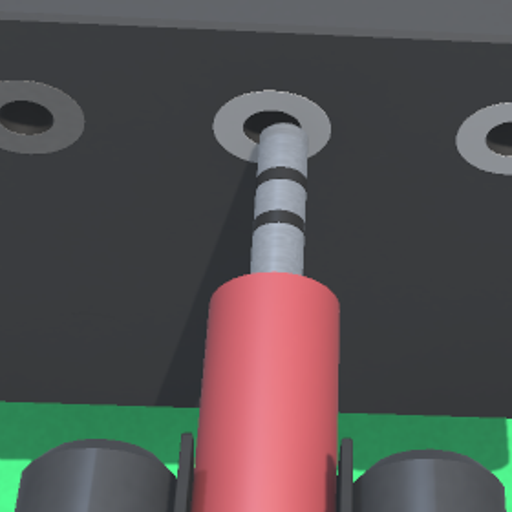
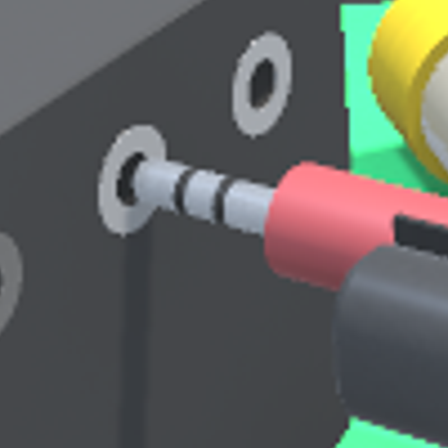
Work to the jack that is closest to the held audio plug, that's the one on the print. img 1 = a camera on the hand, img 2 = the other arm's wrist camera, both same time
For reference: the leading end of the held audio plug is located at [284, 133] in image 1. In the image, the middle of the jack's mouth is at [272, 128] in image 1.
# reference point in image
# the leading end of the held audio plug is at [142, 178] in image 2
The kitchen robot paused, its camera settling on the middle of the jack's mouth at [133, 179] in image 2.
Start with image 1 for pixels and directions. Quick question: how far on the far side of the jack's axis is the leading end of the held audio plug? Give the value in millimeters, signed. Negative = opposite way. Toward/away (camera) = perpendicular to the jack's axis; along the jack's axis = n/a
0.3
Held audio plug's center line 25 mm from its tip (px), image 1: [265, 476]
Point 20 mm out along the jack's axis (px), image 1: [255, 390]
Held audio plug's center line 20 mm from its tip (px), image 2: [366, 238]
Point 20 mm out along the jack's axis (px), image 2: [357, 240]
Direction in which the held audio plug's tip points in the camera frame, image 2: [-0.85, -0.20, 0.49]
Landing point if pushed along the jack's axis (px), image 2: [140, 177]
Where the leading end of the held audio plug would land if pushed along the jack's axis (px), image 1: [284, 131]
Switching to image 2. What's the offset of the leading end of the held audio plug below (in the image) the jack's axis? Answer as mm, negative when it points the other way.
-0.3
